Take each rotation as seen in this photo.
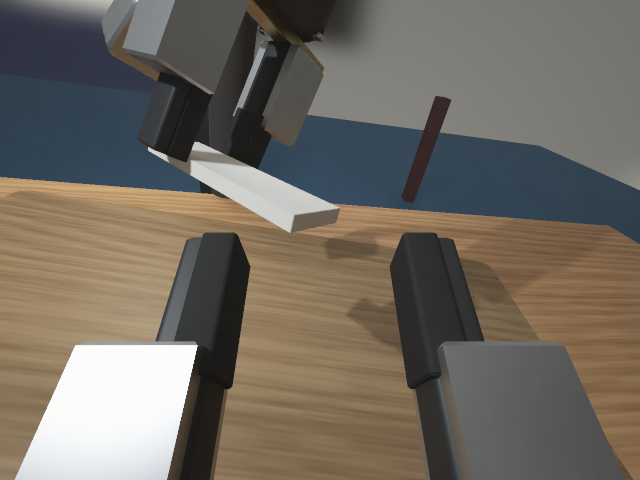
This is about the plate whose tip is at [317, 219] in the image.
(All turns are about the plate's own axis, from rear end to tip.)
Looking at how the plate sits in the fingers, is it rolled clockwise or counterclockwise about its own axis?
Counterclockwise
